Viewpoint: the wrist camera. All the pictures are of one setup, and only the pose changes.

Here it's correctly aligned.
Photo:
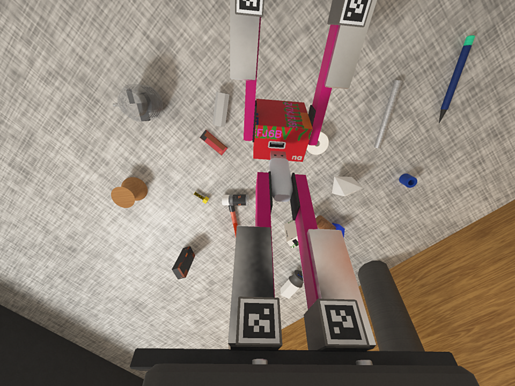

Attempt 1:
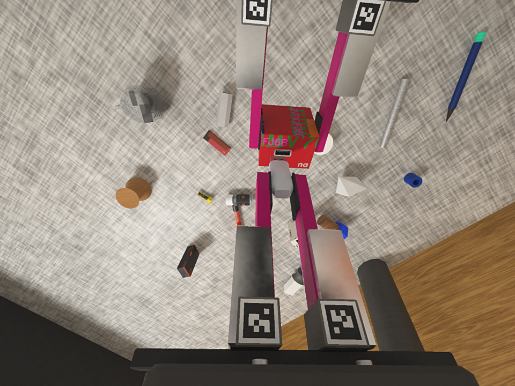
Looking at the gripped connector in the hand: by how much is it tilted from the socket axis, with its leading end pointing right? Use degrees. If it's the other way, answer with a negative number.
-2
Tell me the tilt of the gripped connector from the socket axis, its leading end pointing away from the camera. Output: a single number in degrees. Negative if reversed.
11
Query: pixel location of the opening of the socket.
(282, 152)
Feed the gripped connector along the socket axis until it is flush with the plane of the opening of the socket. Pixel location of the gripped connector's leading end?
(277, 153)

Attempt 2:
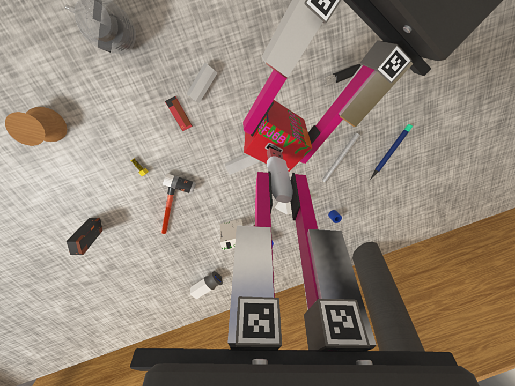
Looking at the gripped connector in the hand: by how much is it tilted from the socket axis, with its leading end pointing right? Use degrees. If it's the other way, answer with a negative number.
-4
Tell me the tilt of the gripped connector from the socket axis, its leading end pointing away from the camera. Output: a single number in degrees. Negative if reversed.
-3
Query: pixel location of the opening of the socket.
(274, 149)
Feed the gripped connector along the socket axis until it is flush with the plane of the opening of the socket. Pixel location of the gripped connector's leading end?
(274, 149)

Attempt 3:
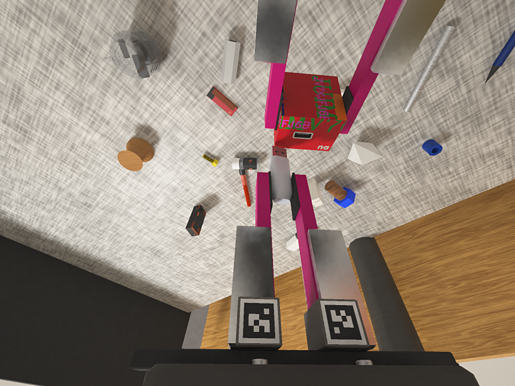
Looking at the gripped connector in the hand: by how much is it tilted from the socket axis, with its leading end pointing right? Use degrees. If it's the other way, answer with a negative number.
-2
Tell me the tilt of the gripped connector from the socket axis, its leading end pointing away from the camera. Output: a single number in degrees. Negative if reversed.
6
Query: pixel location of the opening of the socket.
(302, 135)
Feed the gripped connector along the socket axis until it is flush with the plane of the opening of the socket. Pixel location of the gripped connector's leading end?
(278, 145)

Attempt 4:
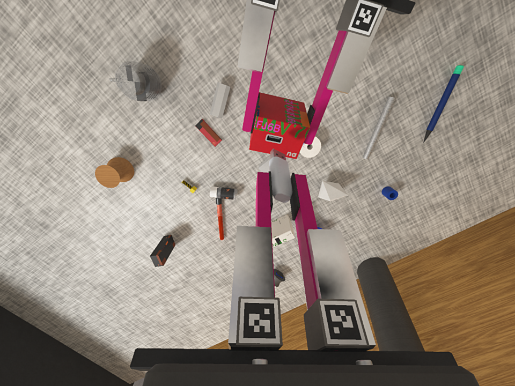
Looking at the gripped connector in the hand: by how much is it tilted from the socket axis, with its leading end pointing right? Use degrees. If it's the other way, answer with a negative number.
-2
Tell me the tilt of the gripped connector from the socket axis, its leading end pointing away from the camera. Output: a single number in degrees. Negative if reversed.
-1
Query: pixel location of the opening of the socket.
(274, 139)
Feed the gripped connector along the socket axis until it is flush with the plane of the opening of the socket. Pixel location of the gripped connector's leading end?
(277, 139)

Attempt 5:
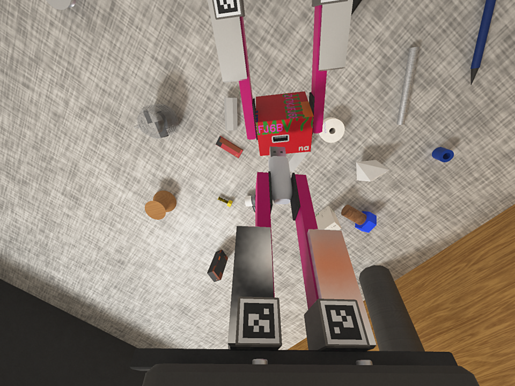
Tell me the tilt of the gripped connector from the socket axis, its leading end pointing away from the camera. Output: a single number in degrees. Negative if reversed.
-10
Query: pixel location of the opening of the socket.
(280, 138)
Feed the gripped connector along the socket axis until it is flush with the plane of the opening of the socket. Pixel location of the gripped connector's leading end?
(275, 137)

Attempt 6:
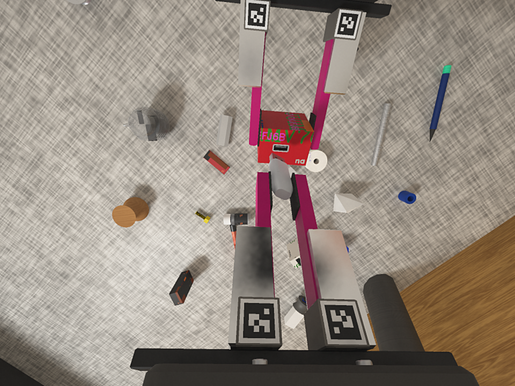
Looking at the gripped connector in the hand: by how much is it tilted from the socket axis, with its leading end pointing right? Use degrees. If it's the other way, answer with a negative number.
0
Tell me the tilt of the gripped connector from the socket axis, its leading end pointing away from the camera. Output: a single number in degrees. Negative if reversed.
0
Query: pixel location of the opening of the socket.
(280, 148)
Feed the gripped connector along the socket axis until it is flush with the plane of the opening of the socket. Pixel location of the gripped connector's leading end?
(275, 147)

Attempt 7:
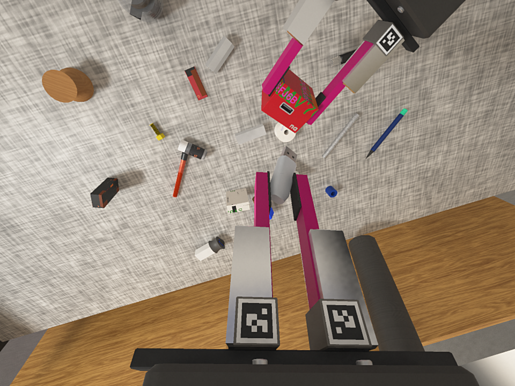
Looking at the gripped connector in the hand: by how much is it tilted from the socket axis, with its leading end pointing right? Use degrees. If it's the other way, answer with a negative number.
14
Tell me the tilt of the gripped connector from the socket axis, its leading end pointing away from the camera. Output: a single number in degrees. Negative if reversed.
0
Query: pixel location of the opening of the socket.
(286, 108)
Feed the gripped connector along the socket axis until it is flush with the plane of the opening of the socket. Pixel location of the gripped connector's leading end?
(285, 109)
